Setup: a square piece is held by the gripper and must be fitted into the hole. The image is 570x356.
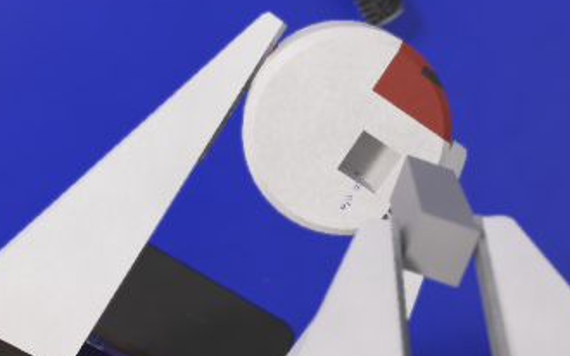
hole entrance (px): [369, 162]
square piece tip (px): [421, 185]
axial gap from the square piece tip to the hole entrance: 28.6 mm
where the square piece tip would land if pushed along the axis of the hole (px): [393, 146]
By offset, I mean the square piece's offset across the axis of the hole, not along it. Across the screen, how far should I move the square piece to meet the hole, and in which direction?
4.7 mm to the left
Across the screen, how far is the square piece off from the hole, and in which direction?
4.7 mm to the right
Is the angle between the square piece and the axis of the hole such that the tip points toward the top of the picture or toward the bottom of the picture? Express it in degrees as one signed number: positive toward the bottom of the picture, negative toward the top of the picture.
-1
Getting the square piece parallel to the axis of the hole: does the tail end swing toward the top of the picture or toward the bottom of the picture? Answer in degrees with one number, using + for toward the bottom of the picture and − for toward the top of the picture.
-1
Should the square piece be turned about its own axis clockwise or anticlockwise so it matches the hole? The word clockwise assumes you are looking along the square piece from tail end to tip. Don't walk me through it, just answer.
clockwise
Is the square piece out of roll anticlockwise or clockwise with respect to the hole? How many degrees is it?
15 degrees anticlockwise
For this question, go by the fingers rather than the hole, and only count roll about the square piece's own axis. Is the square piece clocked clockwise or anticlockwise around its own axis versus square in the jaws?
clockwise
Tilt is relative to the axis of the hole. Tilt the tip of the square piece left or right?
Left
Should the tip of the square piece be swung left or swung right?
It should be swung left.
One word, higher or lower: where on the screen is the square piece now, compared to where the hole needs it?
higher
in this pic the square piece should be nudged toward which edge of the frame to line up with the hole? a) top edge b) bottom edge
b
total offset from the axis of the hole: 5.5 mm
